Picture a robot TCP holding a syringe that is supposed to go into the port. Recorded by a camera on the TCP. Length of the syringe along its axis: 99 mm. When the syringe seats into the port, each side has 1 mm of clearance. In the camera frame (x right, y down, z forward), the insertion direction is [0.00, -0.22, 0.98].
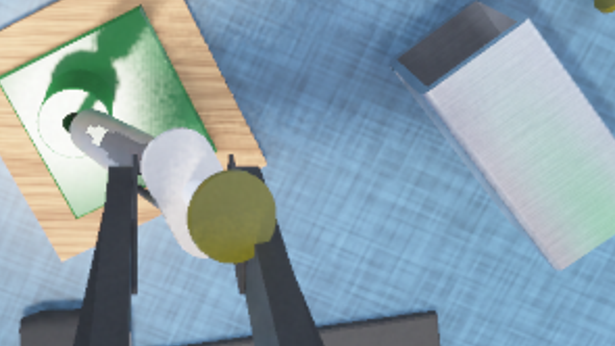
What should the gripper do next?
Swing the syringe's tail end 13° to the left and 15° further from the camera, pivoting on its tip. Shift the syringe 0.9 mm to the left and 1.5 mm further from the camera. Then slide it straight in.
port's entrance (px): (73, 123)
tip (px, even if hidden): (77, 122)
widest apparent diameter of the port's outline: 23 px
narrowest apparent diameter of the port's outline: 22 px
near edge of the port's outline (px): (76, 112)
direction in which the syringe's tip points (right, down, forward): [-0.28, -0.01, 0.96]
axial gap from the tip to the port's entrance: 2.8 mm
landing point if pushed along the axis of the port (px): (78, 118)
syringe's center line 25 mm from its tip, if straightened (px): (68, 162)
